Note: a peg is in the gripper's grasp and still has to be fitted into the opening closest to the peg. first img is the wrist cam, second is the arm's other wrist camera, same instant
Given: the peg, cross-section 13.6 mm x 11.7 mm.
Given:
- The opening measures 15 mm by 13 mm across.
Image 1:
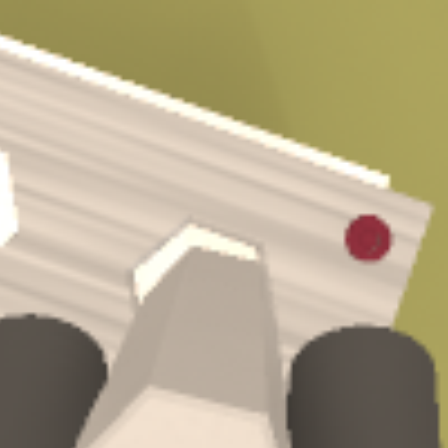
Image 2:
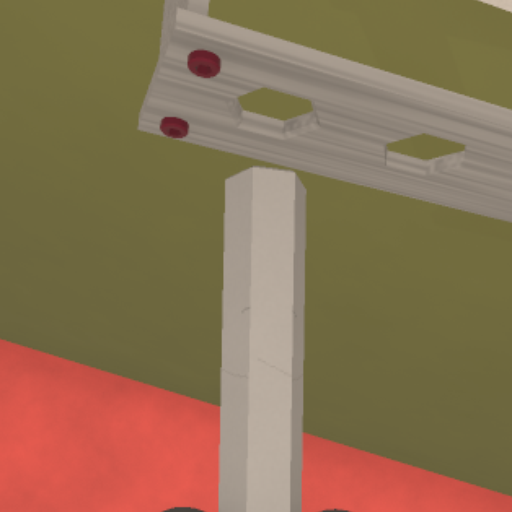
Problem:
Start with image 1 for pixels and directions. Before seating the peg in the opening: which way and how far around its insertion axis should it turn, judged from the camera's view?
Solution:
clockwise 6°
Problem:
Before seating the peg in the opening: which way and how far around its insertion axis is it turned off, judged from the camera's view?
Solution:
counterclockwise 6°
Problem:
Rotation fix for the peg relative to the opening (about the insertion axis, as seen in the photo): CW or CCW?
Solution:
CW
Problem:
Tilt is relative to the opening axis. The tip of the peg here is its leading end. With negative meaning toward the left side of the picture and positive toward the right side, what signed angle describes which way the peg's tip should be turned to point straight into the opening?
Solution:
-4°
